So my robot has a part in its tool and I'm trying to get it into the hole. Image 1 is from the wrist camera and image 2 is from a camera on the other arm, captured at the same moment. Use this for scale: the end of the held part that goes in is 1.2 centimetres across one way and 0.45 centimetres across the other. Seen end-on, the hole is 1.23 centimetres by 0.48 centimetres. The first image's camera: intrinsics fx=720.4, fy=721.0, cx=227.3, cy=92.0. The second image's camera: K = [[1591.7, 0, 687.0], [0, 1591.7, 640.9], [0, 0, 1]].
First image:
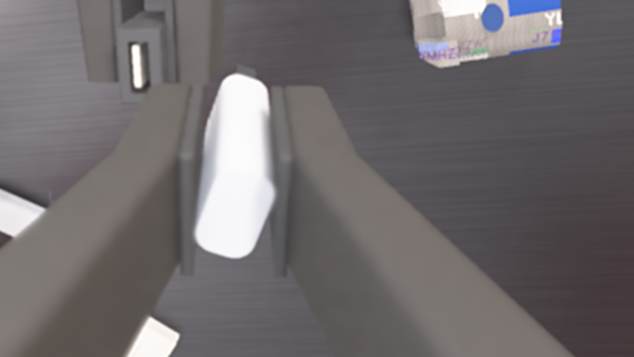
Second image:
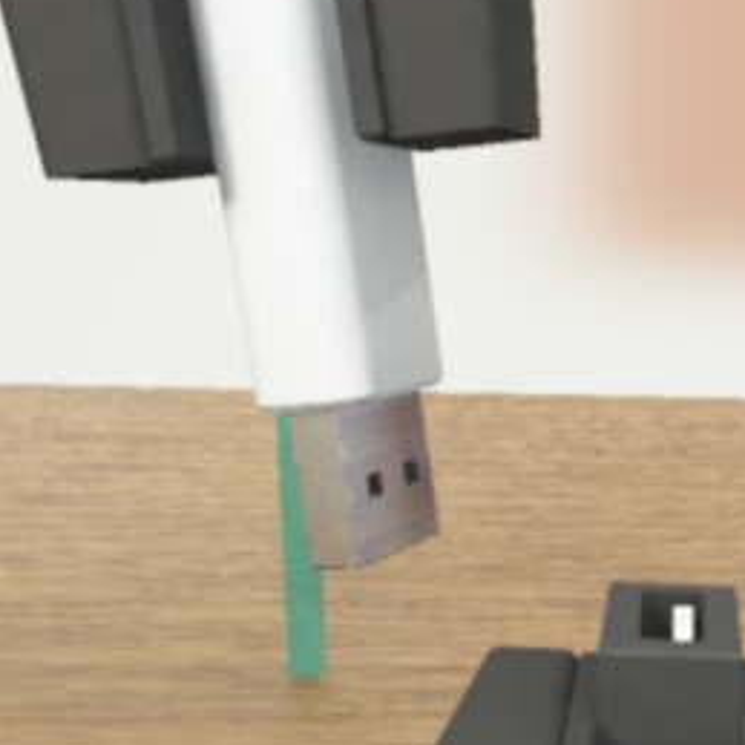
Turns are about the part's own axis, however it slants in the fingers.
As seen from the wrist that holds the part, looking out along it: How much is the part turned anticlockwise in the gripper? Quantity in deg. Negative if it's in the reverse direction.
-18
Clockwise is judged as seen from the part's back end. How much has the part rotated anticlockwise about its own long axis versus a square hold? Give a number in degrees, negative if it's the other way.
-18
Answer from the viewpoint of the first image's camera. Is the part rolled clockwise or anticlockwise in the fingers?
clockwise
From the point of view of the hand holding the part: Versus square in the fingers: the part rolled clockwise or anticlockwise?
clockwise
